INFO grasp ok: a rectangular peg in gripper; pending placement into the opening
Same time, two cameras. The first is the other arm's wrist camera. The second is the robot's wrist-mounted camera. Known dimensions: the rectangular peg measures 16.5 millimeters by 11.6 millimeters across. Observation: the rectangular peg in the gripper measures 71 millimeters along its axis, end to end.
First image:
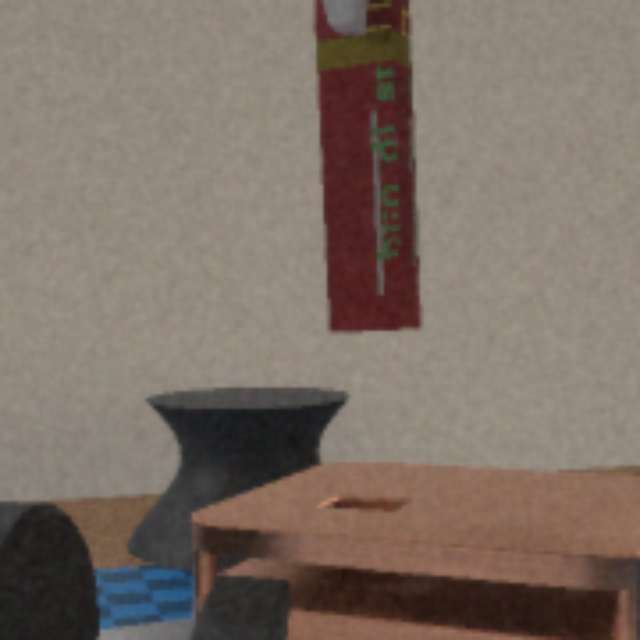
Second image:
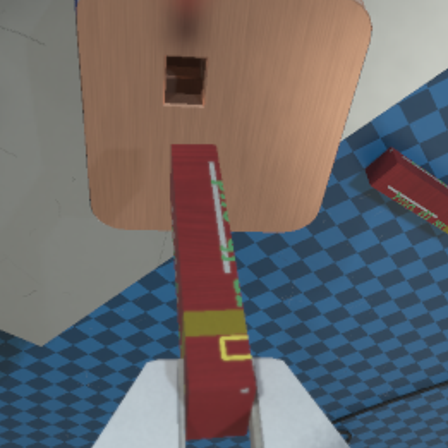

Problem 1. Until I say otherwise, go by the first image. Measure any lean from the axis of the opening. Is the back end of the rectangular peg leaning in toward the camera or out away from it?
away
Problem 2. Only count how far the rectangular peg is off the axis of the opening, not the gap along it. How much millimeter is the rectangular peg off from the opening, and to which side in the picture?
3 mm to the right
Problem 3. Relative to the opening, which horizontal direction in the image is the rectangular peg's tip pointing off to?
Right
